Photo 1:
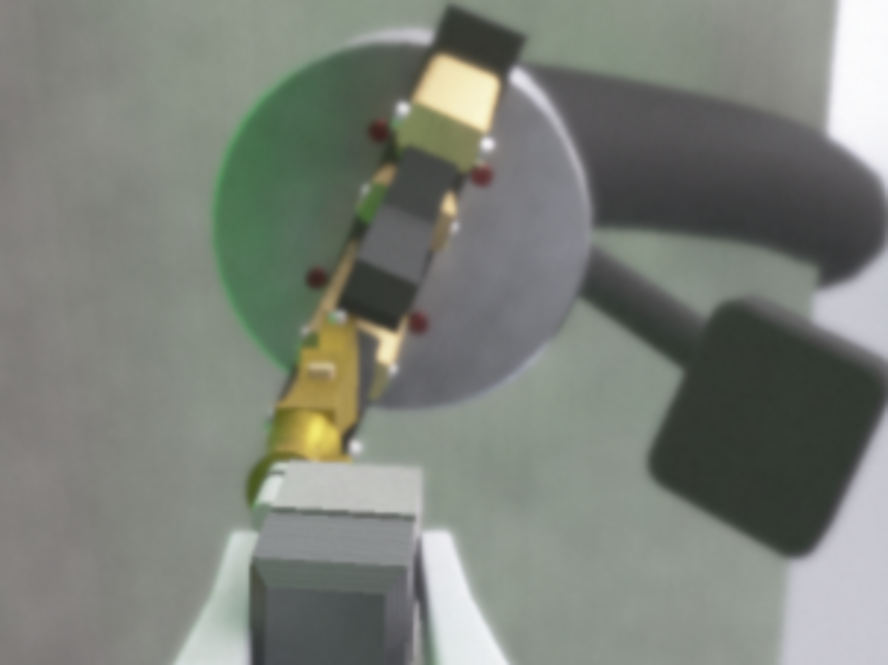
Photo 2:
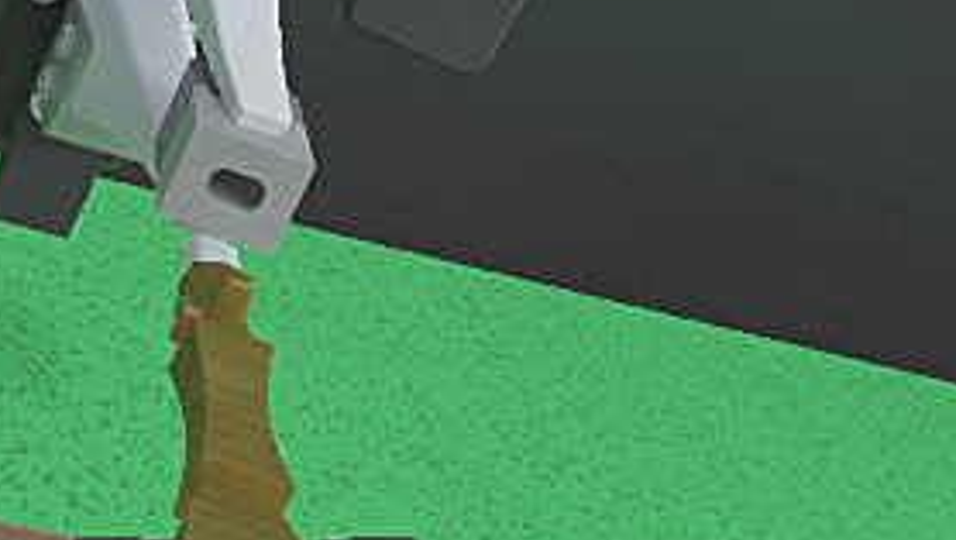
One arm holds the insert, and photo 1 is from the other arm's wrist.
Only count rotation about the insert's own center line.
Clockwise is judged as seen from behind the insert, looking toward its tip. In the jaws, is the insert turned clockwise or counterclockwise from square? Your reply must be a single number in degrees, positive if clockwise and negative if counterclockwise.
+22.2
